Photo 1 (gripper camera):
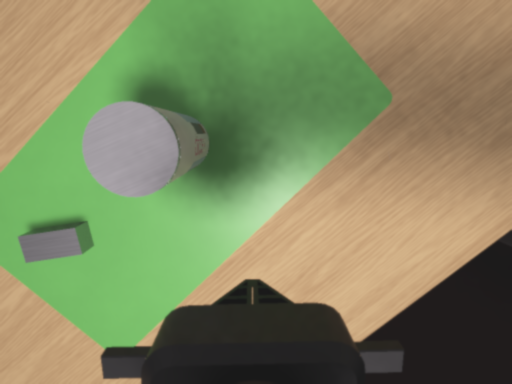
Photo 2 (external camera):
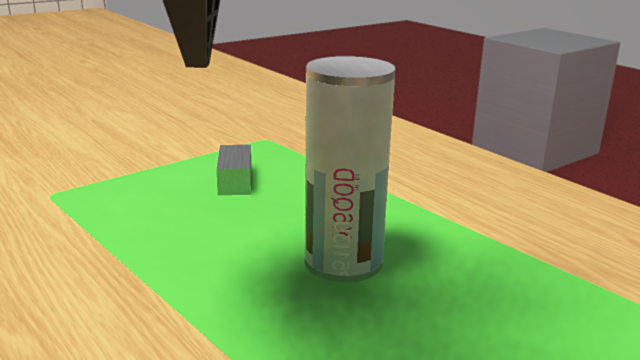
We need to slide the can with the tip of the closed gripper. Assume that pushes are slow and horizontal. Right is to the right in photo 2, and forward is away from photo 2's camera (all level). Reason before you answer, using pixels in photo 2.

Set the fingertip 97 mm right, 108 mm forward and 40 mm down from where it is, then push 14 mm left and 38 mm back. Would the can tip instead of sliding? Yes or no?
Center of mass: (346, 170)
Path: (372, 88) to (353, 104)
The push is 108 mm up, and the edge of the base is 26 mm past the center of mass.
Tipping takes table friction over about 0.2, and most tables have more.
Answer: Yes
